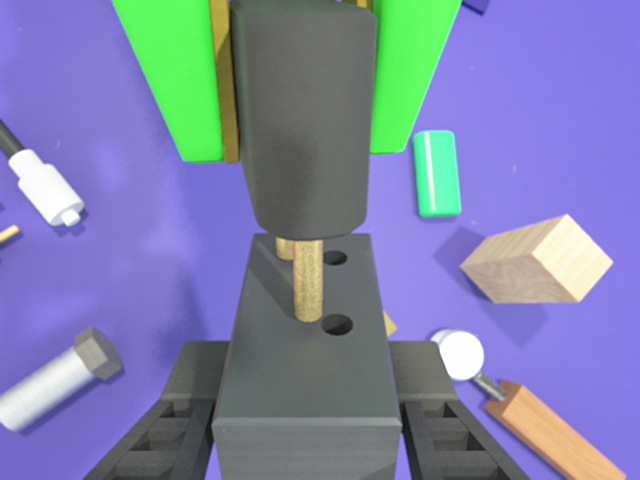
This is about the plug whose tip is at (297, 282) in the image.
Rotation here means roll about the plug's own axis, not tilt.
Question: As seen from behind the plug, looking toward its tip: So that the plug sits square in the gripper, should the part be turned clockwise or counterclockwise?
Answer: clockwise
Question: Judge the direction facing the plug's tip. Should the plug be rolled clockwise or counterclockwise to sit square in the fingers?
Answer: counterclockwise
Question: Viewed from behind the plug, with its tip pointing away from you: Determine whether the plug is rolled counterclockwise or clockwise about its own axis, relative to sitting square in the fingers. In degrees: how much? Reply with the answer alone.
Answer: 5 deg counterclockwise
